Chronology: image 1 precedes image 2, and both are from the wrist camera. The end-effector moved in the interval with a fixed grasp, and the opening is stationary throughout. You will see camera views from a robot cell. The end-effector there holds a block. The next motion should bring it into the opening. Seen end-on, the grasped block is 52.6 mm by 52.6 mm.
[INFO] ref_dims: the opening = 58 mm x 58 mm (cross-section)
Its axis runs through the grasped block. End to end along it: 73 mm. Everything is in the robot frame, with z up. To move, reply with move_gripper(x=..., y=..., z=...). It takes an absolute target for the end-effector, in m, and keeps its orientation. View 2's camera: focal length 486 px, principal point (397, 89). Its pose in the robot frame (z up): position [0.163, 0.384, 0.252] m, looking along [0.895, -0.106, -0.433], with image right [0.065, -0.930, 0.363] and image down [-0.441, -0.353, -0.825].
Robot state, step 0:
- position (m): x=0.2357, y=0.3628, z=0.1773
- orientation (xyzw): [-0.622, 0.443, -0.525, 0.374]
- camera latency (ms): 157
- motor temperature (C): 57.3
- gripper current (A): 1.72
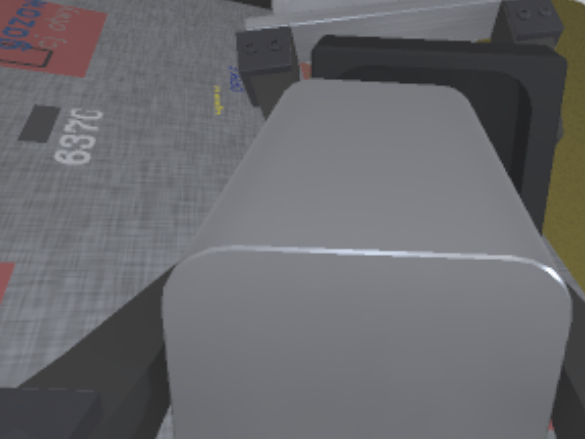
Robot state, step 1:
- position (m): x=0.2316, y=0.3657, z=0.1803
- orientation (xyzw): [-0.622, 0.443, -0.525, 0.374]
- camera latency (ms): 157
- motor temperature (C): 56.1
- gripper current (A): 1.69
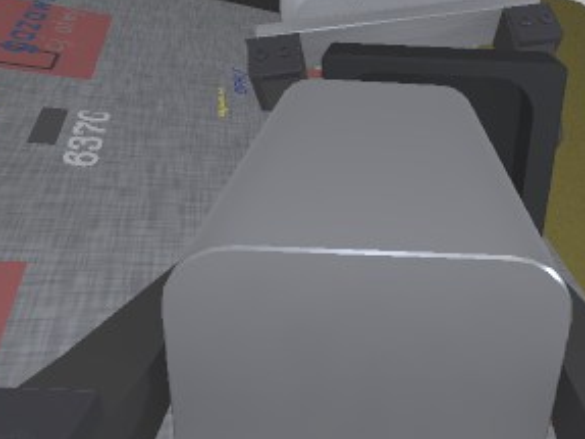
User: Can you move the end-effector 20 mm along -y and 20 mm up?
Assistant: move_gripper(x=0.2316, y=0.3457, z=0.2003)
